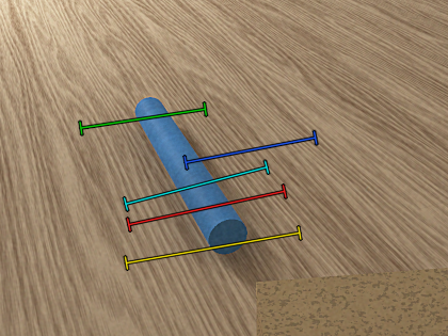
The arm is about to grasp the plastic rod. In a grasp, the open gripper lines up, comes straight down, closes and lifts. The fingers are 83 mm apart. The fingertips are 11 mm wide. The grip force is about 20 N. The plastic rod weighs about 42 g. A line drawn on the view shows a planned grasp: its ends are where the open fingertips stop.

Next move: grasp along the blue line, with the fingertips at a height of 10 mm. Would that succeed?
No.
